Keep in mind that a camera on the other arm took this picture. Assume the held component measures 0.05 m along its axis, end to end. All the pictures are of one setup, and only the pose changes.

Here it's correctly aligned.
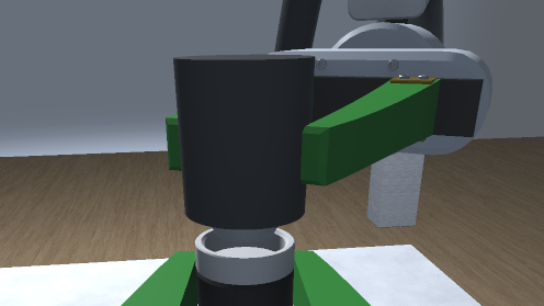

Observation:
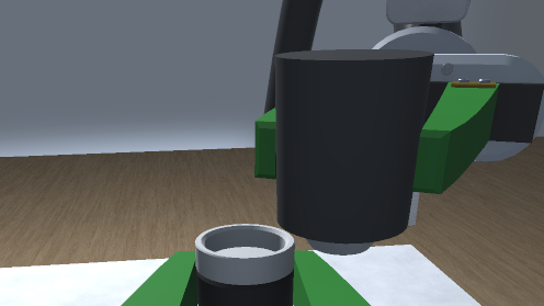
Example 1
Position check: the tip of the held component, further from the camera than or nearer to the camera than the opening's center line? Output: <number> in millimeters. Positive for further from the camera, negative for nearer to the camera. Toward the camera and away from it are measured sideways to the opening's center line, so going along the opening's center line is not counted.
-9

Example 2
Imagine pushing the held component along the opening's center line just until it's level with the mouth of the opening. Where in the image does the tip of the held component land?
[338, 252]

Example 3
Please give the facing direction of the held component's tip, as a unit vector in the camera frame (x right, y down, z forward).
[0.02, 0.89, 0.46]

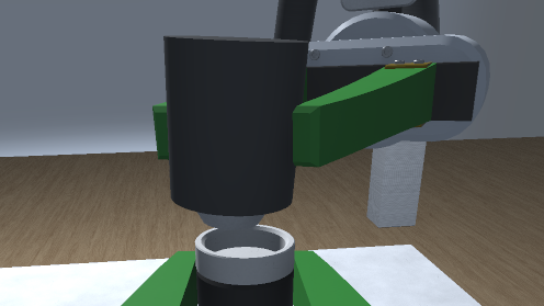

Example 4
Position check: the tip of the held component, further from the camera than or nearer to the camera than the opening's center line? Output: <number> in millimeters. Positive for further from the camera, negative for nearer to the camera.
-1

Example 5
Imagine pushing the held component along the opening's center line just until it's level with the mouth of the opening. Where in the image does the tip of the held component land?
[231, 240]

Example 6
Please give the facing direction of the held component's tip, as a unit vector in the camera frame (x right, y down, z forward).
[-0.04, 0.90, 0.44]

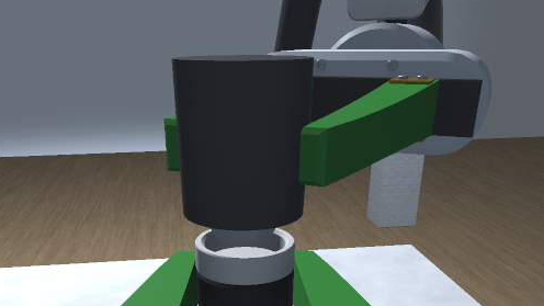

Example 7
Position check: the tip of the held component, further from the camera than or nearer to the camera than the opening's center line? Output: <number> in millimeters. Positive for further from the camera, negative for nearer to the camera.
0

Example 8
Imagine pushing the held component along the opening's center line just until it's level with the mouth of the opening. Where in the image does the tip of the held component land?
[243, 239]

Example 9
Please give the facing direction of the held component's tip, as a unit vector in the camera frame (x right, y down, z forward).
[0.01, 0.90, 0.43]

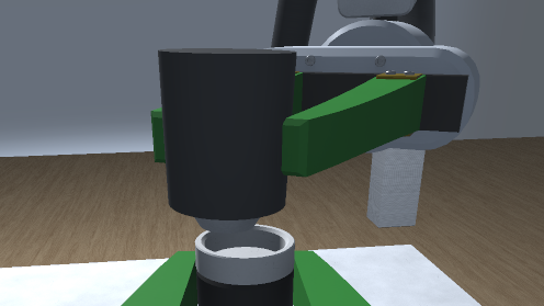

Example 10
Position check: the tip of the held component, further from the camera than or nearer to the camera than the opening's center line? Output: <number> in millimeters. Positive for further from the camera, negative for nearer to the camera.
5

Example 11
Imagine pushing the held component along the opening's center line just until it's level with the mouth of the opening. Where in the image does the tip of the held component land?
[227, 234]

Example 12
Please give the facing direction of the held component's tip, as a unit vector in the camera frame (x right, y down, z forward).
[-0.01, 0.90, 0.44]

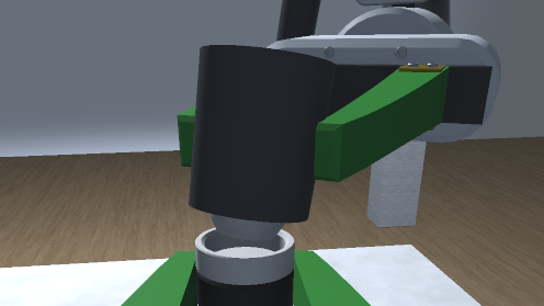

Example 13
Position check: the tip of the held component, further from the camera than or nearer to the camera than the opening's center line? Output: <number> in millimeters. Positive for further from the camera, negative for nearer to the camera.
-2

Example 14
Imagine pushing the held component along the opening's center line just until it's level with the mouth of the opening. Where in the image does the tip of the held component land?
[245, 241]

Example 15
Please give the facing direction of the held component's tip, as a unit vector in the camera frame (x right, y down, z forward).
[-0.12, 0.95, 0.29]

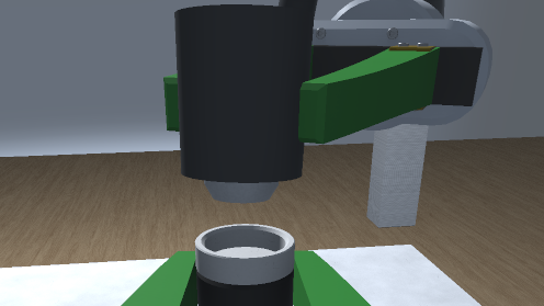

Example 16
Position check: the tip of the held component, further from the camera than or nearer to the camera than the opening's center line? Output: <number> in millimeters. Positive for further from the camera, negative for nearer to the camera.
3

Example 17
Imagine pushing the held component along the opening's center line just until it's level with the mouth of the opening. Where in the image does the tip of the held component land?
[241, 236]

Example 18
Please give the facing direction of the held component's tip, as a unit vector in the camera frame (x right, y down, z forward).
[-0.02, 0.94, 0.34]

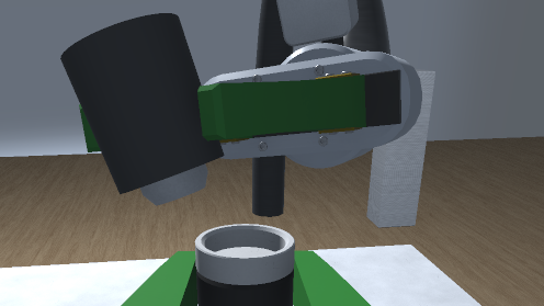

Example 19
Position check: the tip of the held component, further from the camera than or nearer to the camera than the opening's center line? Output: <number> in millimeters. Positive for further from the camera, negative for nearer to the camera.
16

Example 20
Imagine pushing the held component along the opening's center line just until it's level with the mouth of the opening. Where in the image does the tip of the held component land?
[182, 224]

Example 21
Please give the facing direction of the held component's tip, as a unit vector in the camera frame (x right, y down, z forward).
[0.34, 0.91, 0.26]
